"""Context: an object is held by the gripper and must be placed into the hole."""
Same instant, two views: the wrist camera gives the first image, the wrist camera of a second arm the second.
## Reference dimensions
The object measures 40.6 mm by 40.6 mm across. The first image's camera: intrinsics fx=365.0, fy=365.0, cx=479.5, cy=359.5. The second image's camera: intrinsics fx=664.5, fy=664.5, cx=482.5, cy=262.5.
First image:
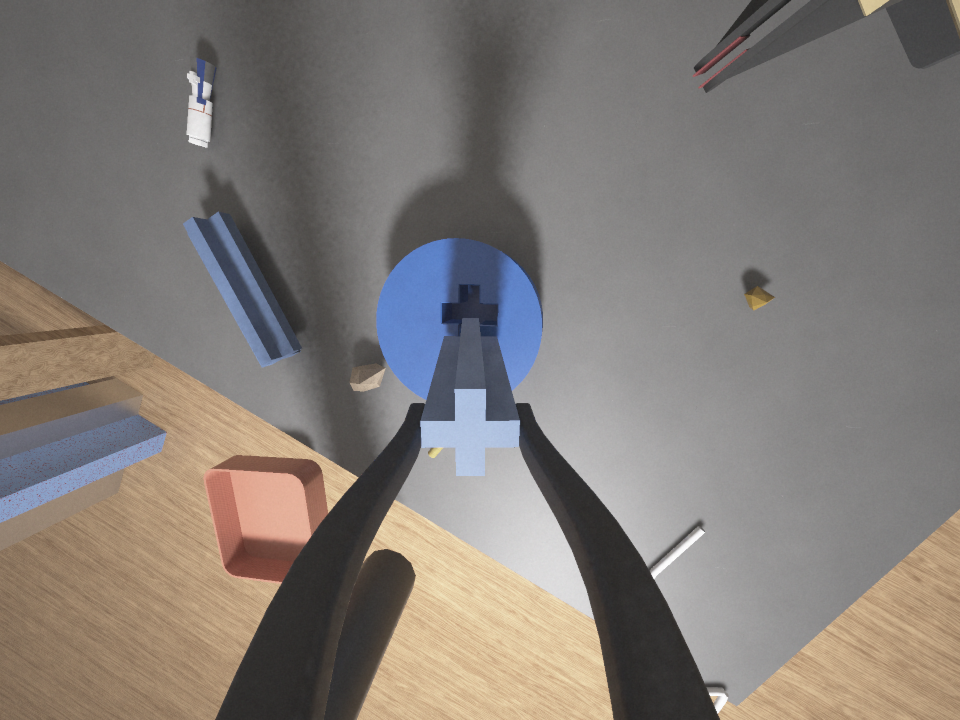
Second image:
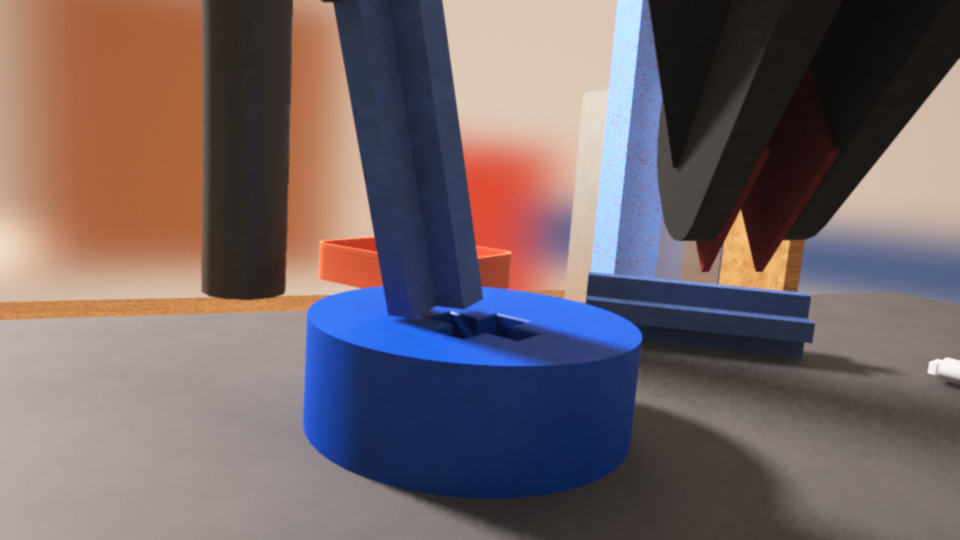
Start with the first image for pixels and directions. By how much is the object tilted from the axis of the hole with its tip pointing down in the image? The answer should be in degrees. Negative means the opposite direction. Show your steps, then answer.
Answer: Tip at (470, 344)
50 mm back along its center line: (470, 365)
If it were straight, that would be at (454, 357)
The difference has a component of 7.7 px down in the image
At about 1.53 px/mm, that's 7.7 / 1.53 = 5.0 mm
Its tail end leans asin(5.0 / 50) = 6° that way, so its tip points up in the image
Answer: -6

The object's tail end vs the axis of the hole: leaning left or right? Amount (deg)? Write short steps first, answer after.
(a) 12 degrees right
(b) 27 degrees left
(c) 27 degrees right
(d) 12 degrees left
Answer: Tip at (470, 344)
50 mm back along its center line: (470, 365)
If it were straight, that would be at (454, 357)
The difference has a component of 15.8 px right
At about 1.52 px/mm, that's 15.8 / 1.52 = 10.4 mm
Its tail end leans asin(10.4 / 50) = 12° that way, so its tip points left
Answer: a

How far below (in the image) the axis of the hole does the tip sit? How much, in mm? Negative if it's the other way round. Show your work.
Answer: Tip at (470, 344), hole at (469, 314)
Gap along the axis ≈ 6.4 mm
Pushed straight in, it lands at (472, 342)
Its miss has a component of 28.5 px down in the image
Scale that way ≈ 1.27 px/mm
Offset = 28.5 / 1.27 = 22.4 mm
Answer: 22.4
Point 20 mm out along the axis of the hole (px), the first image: (463, 316)
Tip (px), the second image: (434, 299)
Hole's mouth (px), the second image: (481, 325)
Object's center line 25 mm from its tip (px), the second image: (424, 239)
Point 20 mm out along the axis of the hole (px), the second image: (485, 274)
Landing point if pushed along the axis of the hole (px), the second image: (433, 315)

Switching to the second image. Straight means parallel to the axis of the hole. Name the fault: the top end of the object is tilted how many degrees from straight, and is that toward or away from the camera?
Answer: 6 degrees toward the camera

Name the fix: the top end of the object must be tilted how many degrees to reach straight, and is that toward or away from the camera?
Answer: 6 degrees away from the camera
